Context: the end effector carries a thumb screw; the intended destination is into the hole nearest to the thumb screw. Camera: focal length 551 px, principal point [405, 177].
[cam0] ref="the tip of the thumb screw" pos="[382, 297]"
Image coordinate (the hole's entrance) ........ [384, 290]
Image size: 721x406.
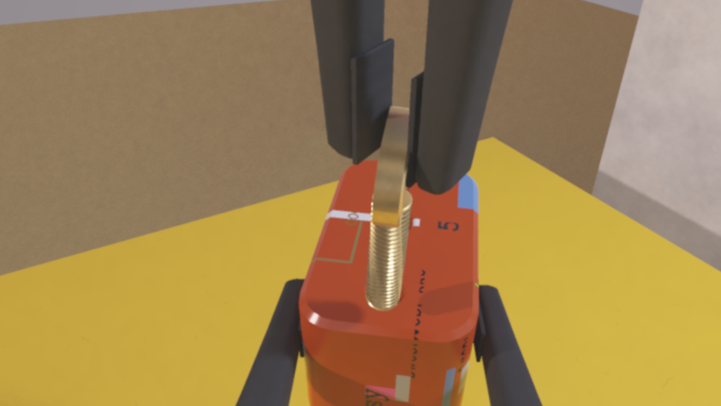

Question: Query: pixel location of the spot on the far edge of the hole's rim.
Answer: [384, 277]
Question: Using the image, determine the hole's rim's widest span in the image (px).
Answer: 38
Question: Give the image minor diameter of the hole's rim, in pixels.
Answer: 28
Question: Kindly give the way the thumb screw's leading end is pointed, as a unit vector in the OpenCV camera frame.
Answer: [-0.09, 0.75, 0.66]
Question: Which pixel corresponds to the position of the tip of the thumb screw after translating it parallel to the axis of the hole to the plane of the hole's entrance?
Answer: [382, 316]
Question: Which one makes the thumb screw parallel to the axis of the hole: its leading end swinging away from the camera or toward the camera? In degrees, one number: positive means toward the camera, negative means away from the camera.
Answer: 5
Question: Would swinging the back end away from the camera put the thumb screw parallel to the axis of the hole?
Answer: Yes
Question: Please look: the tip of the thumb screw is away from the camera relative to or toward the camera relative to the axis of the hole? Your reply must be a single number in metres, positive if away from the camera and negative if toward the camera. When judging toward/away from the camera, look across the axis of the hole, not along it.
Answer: -0.0060
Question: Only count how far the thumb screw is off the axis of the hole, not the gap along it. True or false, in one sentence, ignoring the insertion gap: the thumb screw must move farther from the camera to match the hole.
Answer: True, it must move farther from the camera.
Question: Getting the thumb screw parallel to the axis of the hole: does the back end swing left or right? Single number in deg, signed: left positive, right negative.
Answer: 2
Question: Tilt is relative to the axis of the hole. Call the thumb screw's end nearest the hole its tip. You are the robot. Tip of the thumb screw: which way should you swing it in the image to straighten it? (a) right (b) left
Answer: a
